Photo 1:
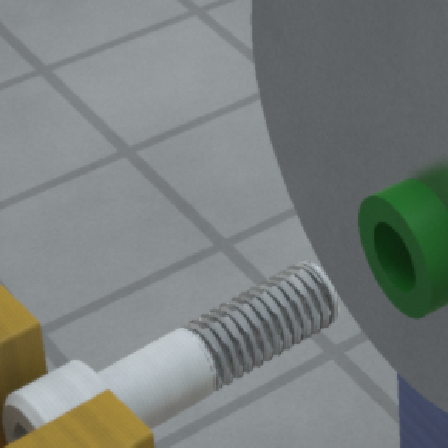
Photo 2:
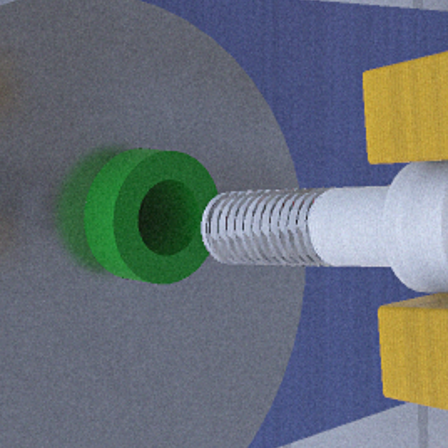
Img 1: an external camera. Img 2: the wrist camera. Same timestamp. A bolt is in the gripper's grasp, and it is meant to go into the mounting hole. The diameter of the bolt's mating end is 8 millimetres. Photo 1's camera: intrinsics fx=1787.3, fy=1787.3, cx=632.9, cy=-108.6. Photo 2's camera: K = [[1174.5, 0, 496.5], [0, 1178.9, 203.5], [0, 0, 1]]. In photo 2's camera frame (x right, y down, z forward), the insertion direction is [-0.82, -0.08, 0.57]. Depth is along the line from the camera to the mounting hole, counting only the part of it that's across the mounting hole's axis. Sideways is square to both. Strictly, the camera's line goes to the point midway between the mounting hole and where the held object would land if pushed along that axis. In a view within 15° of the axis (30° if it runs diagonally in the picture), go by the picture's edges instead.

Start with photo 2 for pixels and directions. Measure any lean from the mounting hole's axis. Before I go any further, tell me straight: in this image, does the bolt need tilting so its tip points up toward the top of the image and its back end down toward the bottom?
Yes
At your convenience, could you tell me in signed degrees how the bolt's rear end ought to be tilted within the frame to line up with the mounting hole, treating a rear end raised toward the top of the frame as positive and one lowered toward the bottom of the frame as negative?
-6°
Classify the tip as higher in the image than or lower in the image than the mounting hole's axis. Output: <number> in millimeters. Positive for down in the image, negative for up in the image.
0
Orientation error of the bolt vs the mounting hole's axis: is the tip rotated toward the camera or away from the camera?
away
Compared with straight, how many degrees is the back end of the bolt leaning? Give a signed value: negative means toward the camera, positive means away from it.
-2°
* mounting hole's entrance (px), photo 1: (394, 257)
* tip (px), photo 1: (318, 290)
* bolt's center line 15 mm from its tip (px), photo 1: (203, 356)
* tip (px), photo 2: (228, 228)
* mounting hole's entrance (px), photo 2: (169, 217)
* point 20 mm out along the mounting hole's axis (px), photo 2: (297, 234)
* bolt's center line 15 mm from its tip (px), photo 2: (329, 226)
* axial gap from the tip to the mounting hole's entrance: 10 mm
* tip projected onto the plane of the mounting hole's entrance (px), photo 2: (168, 220)
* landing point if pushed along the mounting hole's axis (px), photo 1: (392, 255)
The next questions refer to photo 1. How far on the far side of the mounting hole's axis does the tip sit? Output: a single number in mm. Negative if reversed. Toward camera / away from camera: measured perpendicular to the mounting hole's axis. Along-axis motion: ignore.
0
